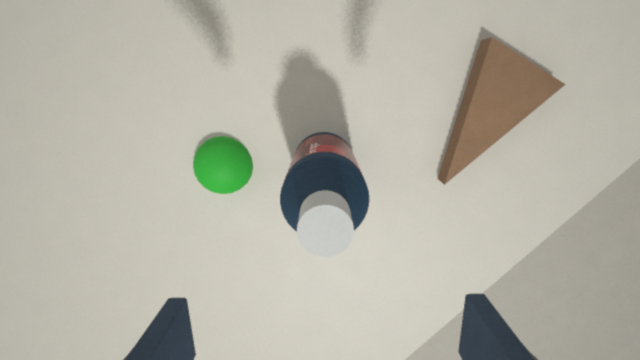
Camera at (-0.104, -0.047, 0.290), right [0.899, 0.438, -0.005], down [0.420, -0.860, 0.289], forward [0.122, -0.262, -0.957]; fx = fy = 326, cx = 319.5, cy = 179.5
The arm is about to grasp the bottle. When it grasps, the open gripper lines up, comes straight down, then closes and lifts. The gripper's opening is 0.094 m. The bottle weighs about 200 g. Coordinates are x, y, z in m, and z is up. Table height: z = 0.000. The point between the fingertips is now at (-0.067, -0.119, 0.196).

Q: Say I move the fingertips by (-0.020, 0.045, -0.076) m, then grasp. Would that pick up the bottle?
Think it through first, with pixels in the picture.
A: Open fingertips: (239, 147) and (417, 144)
Their height above the table: 0.121 m
Way in: clear.
Between the pads: nothing. They close 0.013 m to the side of it.
Answer: No.
